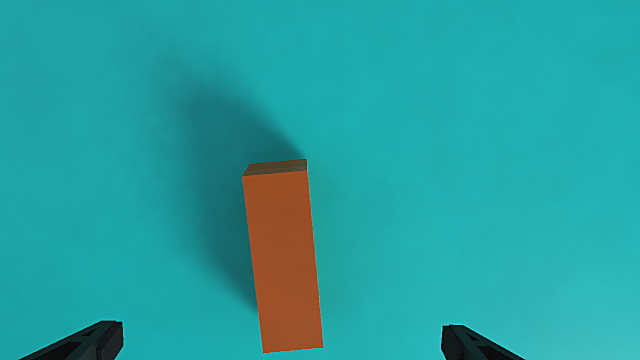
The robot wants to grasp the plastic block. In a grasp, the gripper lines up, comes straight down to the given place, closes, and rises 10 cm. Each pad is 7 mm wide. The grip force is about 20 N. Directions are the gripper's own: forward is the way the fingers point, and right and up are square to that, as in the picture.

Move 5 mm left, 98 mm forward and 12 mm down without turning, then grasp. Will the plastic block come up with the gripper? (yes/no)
yes

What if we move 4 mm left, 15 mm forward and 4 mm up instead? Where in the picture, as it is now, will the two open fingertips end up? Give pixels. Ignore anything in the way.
(125, 297) and (416, 301)
